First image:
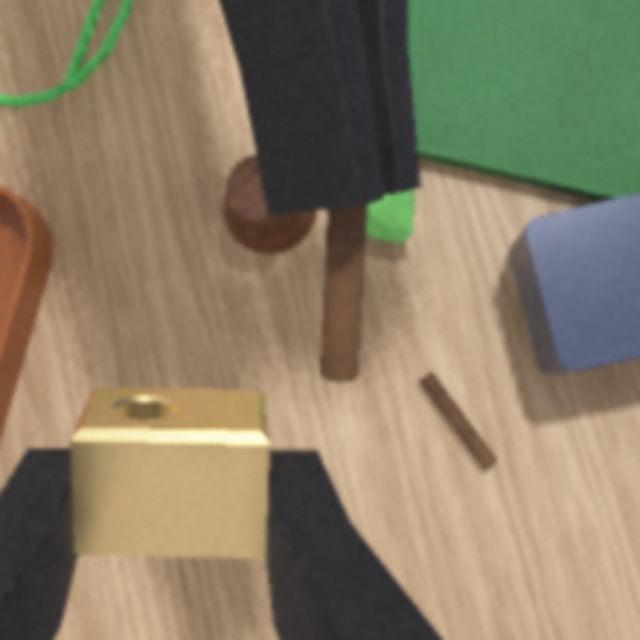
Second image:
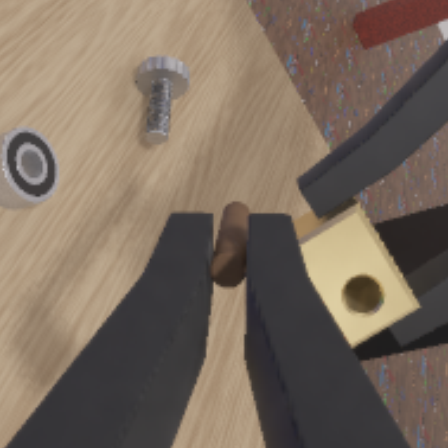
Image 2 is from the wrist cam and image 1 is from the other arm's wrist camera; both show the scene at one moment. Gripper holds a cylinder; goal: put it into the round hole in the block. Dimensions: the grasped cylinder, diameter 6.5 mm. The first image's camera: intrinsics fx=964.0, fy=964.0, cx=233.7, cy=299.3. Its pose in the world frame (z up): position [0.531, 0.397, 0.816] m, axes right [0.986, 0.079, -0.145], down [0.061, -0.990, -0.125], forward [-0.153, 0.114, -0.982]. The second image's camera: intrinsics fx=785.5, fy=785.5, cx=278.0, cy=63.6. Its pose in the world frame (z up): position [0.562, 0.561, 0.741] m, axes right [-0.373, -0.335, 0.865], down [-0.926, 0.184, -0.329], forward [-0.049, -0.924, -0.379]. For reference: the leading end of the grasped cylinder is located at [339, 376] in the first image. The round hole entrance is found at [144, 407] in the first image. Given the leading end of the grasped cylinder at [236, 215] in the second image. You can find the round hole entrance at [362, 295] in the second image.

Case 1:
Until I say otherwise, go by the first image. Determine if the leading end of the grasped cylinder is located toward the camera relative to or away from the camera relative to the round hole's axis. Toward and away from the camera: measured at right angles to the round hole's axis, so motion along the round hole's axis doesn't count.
Away
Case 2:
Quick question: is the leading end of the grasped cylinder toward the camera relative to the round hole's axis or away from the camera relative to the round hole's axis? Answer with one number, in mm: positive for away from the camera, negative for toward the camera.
15.7
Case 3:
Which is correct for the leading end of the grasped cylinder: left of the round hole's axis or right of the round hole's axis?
Right
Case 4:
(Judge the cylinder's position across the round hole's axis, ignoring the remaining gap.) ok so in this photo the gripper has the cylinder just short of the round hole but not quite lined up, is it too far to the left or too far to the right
too far to the right
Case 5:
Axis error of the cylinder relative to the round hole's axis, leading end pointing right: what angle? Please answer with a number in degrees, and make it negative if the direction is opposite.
0
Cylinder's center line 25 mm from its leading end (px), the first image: [346, 230]
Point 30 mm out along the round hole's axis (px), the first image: [143, 214]
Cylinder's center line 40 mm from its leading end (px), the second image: [228, 268]
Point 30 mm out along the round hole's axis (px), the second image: [382, 348]
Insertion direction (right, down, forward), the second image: [-0.02, -0.05, 1.00]
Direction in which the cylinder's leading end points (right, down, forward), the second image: [-0.02, -0.05, 1.00]
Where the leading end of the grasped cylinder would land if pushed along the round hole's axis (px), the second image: [236, 215]
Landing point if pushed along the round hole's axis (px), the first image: [338, 377]
